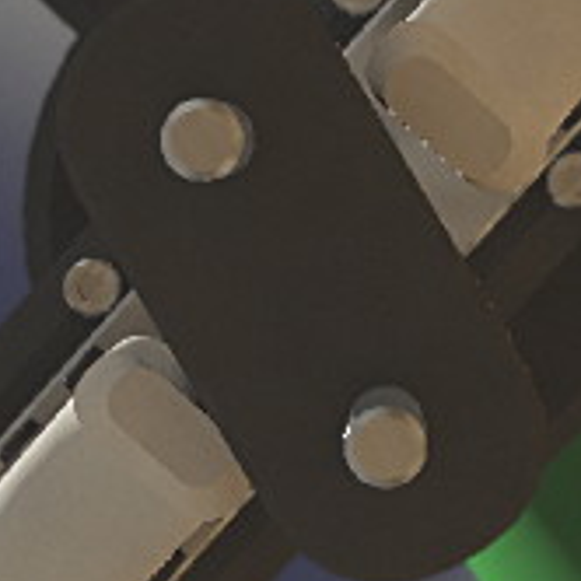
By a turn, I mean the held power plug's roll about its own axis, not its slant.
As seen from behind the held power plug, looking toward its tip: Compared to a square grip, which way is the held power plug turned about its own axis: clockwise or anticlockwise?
anticlockwise
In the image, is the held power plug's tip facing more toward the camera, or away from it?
toward
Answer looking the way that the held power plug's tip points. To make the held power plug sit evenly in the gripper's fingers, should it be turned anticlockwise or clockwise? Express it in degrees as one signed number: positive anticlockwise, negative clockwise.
-17
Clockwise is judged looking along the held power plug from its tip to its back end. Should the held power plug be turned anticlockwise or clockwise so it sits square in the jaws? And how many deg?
anticlockwise, 17°
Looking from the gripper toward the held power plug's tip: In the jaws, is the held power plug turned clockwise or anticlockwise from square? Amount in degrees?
anticlockwise, 17°
